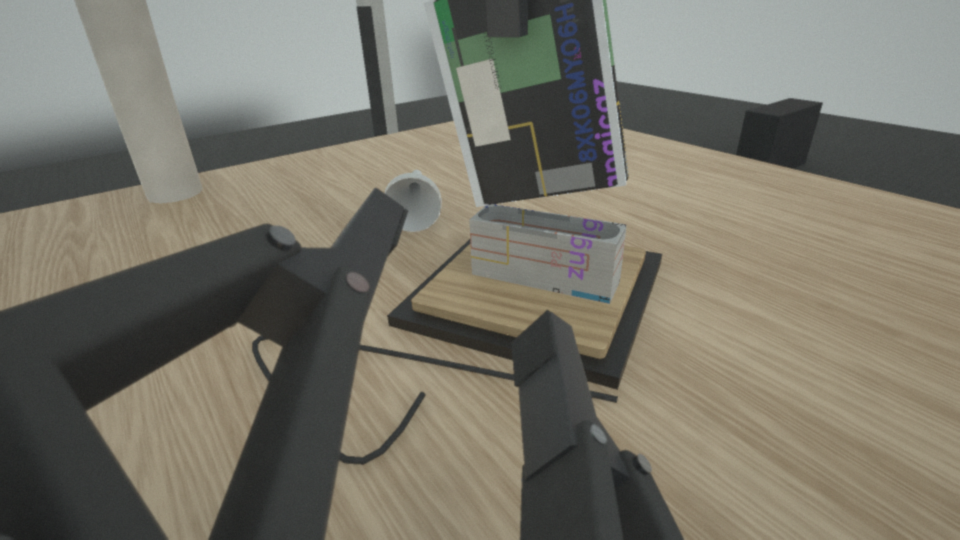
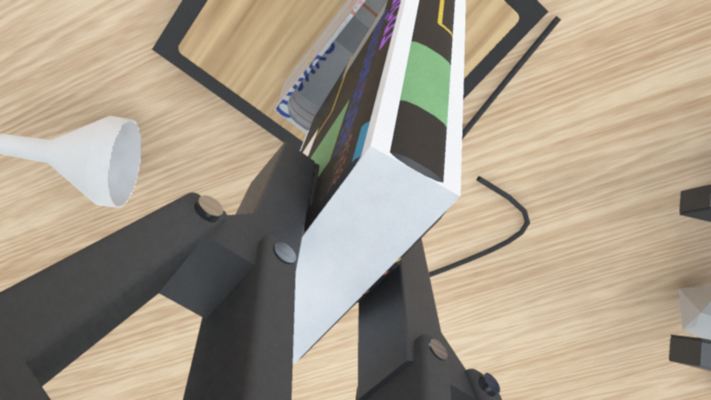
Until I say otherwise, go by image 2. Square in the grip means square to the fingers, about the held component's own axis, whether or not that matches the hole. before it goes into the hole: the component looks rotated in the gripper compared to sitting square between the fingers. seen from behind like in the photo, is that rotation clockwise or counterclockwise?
counterclockwise
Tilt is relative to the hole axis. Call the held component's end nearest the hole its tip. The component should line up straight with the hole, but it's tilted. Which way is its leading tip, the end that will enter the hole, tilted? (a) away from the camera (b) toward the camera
b
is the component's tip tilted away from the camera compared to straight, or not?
no
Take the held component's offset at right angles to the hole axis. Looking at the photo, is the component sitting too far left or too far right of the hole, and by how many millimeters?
Too far right, 6.4 mm
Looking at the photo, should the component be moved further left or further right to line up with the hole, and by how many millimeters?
Further left, 6.4 mm
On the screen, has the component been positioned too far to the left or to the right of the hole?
It has been positioned too far to the right.
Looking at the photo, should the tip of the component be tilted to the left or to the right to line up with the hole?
To the left.
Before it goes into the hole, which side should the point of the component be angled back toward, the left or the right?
It should be angled back toward the left.
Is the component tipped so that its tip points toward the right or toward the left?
Its tip points toward the right.
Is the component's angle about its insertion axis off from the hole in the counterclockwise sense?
Yes.
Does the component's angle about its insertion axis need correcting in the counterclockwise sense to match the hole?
No.
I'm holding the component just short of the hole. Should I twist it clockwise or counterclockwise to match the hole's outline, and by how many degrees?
Clockwise, 9 degrees.
